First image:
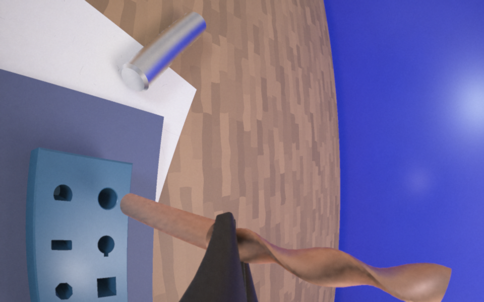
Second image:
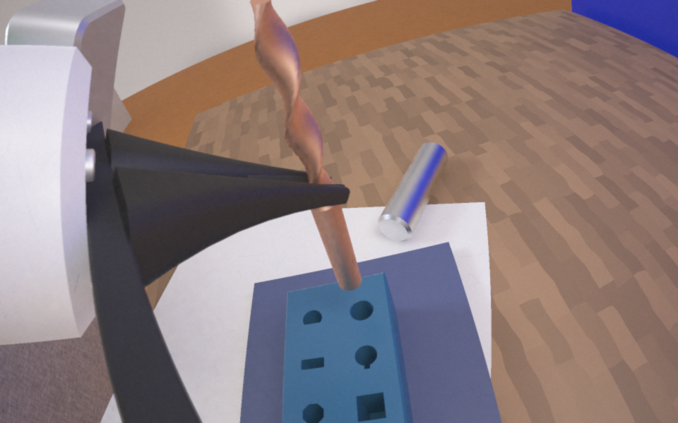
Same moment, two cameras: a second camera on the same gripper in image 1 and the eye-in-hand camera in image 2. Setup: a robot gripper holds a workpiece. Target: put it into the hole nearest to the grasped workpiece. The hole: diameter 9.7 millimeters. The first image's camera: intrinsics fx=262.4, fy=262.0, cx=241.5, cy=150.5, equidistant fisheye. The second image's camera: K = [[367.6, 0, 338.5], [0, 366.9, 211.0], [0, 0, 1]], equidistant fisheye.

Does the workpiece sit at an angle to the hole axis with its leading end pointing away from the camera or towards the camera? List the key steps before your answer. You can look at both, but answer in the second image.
If it were straight, the workpiece would be seen about 38° from end-on
It's seen about 32° from end-on
Its back end leans 38 - 32 = 6° towards the camera, so its leading end points away from the camera
Final answer: away
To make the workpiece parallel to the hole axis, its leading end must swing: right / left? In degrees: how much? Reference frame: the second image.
3° right
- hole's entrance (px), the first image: (108, 198)
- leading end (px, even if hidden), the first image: (128, 204)
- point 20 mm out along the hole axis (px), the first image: (127, 204)
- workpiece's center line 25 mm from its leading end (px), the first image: (168, 220)
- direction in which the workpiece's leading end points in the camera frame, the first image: [-0.82, -0.06, 0.57]
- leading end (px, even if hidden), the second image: (350, 281)
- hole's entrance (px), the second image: (361, 309)
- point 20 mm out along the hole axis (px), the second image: (349, 282)
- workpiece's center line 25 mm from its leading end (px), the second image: (337, 242)
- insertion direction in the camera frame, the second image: [0.27, 0.71, 0.65]
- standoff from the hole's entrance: 20.4 mm
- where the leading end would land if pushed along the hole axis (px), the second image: (362, 309)
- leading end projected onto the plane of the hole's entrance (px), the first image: (108, 198)
